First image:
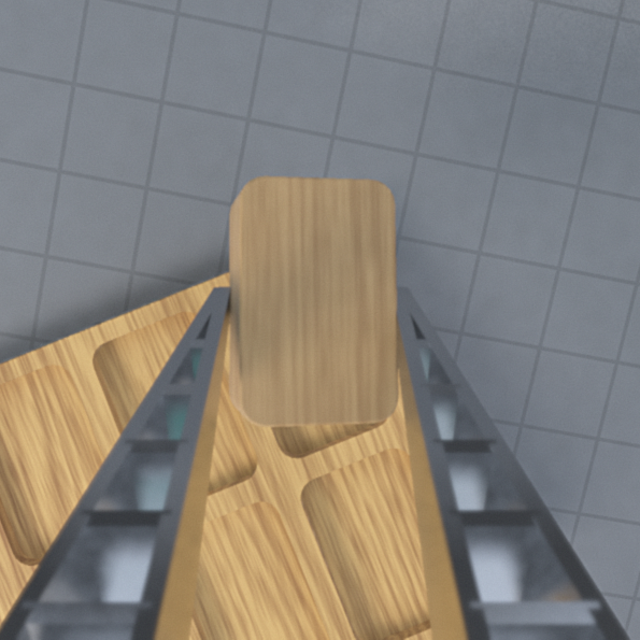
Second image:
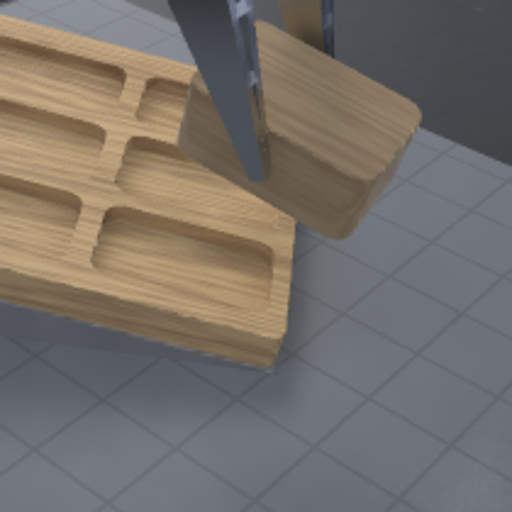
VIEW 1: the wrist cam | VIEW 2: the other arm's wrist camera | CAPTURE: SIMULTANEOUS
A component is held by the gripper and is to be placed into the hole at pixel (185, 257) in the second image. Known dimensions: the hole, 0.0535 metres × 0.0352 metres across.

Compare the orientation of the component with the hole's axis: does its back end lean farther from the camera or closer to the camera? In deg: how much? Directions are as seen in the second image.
closer, 12°

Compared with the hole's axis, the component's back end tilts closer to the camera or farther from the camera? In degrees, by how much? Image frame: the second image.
closer, 12°

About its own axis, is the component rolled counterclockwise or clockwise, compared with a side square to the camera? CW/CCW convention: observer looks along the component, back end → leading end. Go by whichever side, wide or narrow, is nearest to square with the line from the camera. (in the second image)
clockwise

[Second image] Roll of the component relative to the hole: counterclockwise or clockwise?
clockwise

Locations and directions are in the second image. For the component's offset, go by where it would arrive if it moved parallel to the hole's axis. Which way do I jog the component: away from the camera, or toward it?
away

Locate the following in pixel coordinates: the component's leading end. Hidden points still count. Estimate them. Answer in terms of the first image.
(300, 302)

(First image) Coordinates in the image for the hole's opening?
(307, 358)

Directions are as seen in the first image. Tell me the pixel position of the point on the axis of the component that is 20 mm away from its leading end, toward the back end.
(318, 299)

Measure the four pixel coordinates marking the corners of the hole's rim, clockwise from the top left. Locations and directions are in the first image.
(218, 296), (328, 252), (396, 420), (285, 464)

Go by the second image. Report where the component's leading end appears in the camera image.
(284, 160)

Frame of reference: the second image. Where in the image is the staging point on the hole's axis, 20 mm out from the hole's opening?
(201, 201)

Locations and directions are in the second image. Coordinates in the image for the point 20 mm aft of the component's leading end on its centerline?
(306, 101)

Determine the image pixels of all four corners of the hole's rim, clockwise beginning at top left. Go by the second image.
(108, 201), (275, 245), (268, 316), (86, 269)

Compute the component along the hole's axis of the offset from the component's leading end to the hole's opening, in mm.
42.7 mm

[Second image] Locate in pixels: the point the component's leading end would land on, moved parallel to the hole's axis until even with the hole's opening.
(241, 283)

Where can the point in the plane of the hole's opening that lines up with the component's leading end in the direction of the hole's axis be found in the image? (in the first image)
(302, 295)
